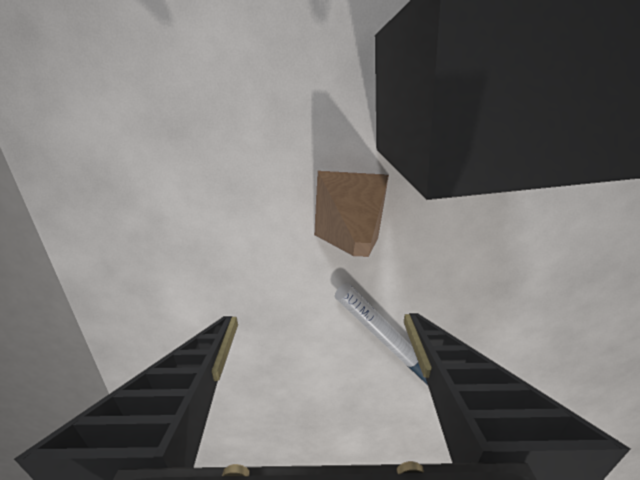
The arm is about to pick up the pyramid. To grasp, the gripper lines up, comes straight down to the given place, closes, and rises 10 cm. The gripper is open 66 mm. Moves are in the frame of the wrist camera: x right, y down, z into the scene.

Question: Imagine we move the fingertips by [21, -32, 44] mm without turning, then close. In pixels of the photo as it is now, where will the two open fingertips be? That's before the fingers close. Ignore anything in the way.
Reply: [298, 240] and [418, 238]

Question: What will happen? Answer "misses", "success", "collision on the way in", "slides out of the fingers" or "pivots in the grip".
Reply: success

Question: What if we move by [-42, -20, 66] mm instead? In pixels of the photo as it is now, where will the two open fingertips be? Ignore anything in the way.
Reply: [202, 258] and [306, 256]

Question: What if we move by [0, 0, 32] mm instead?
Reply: [256, 302] and [385, 300]

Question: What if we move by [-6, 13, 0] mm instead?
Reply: [222, 353] and [388, 351]

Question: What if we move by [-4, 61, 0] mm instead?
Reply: [228, 472] and [393, 469]
